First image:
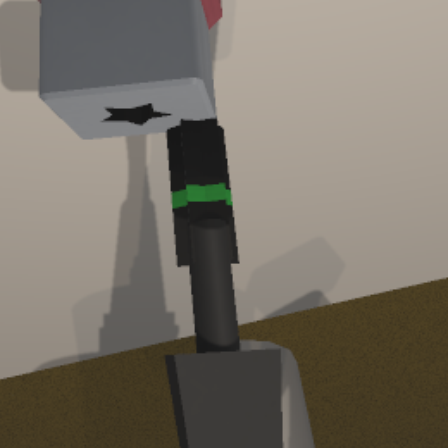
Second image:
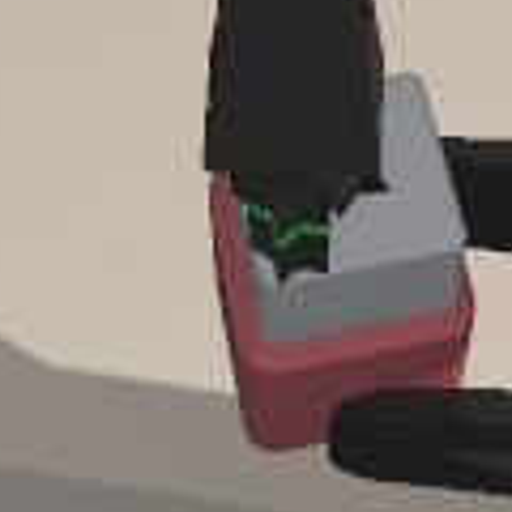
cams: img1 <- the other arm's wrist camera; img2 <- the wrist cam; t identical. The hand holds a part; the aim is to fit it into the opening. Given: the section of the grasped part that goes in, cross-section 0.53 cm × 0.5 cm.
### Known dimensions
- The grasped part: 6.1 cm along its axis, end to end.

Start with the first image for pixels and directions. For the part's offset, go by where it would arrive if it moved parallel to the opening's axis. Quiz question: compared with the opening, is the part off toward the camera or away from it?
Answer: Away from it
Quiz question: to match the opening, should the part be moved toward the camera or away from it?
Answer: Toward it
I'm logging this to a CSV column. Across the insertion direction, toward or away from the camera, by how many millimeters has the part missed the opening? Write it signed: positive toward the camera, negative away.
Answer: -3.6
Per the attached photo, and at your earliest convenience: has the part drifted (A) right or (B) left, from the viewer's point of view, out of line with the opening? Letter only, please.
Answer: A
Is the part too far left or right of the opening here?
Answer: right
